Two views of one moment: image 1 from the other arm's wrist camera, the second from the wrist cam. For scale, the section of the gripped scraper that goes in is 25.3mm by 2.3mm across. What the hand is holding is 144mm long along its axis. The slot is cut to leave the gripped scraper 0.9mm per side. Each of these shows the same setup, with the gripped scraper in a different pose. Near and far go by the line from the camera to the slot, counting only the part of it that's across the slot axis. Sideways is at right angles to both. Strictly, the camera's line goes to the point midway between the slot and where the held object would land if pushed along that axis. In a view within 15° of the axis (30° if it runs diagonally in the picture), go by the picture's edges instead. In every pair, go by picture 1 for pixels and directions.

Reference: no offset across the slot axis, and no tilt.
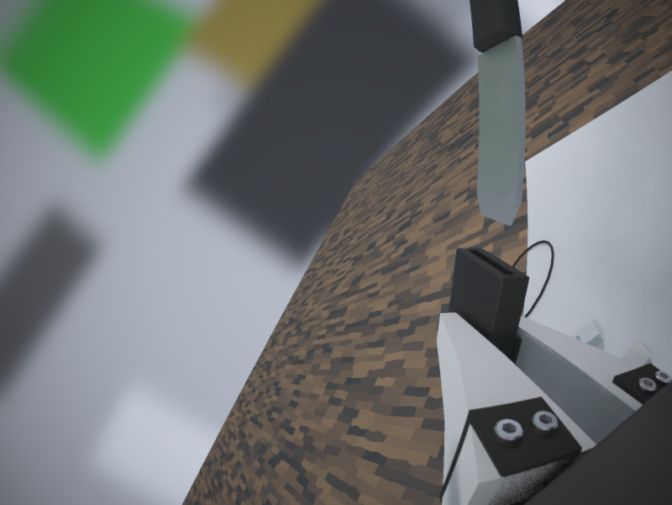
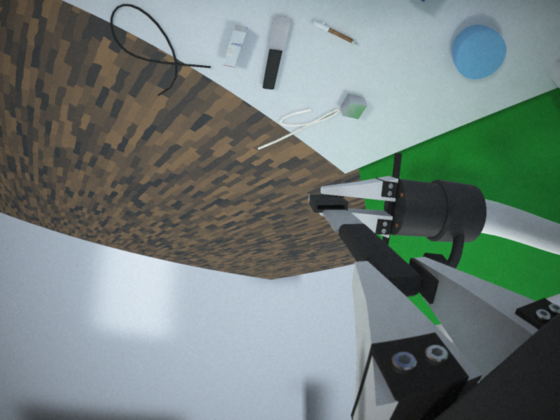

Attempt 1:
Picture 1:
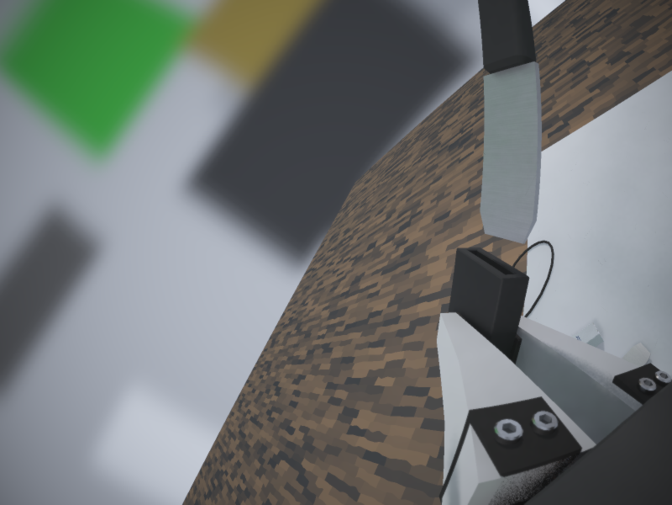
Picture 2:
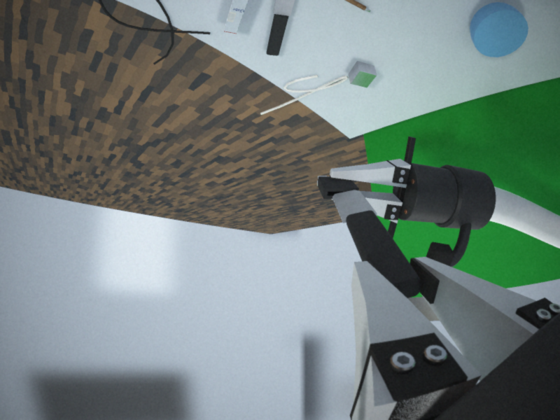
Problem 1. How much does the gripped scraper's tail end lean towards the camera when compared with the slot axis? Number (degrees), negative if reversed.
-4
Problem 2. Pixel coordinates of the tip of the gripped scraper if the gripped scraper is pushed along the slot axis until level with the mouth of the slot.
(500,261)

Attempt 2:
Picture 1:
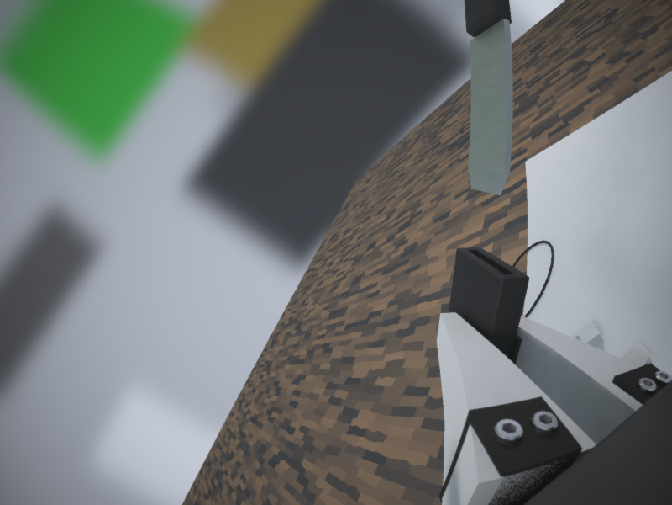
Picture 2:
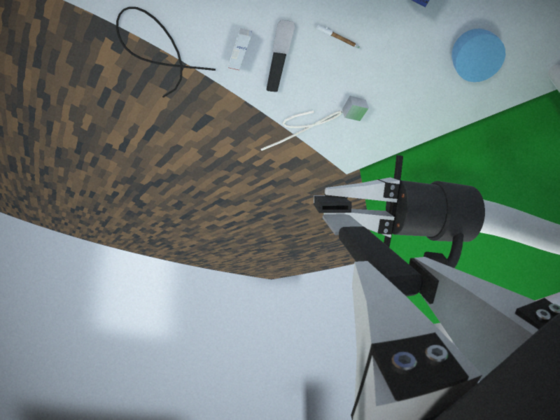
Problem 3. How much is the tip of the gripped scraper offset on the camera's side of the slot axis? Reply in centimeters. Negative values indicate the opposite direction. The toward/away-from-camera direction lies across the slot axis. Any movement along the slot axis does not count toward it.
-0.5
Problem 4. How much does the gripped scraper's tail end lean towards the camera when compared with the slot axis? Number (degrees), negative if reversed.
-1
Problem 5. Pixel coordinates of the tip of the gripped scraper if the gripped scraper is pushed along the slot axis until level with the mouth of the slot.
(478,255)

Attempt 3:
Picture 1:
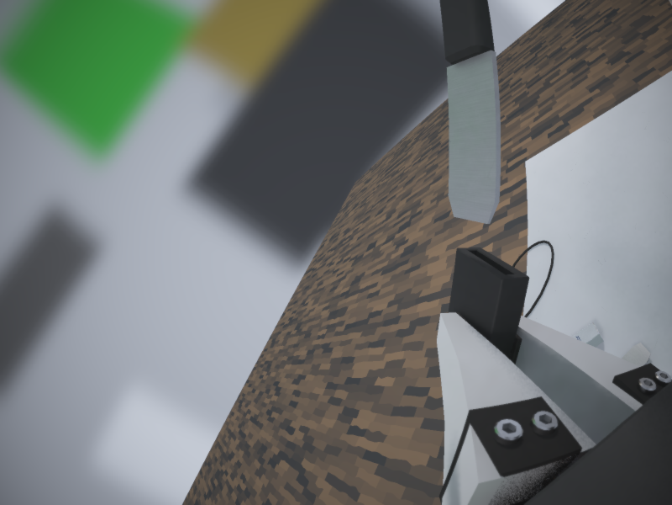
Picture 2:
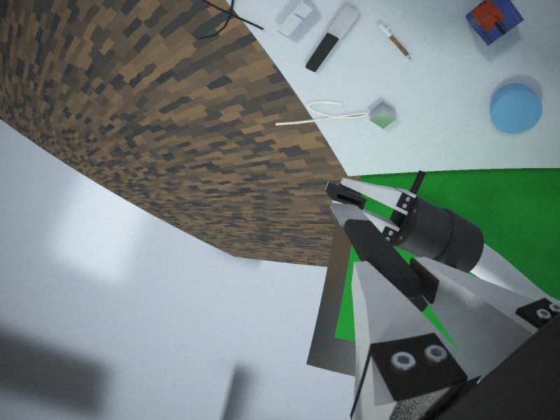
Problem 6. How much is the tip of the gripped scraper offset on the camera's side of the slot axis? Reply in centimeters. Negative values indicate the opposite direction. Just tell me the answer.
-0.6
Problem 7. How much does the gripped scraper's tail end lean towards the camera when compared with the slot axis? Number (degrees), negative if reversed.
-2
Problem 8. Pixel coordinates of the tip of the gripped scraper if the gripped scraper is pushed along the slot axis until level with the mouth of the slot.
(467,252)

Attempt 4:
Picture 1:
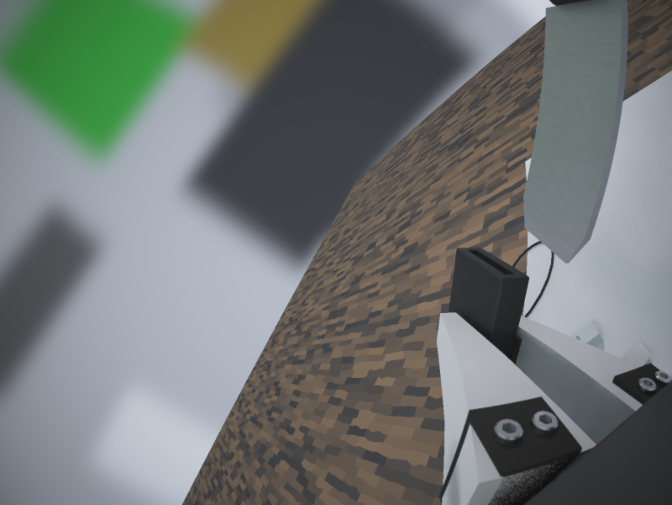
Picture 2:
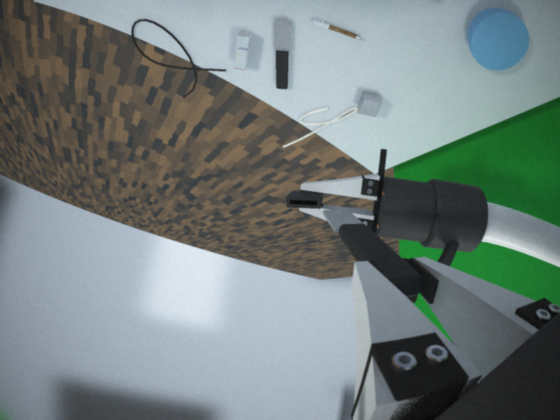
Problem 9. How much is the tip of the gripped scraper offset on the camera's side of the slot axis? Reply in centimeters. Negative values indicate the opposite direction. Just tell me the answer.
2.7
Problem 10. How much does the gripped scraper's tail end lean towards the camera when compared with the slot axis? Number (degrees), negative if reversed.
10
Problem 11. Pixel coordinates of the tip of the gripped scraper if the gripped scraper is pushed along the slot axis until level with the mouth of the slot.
(535,296)
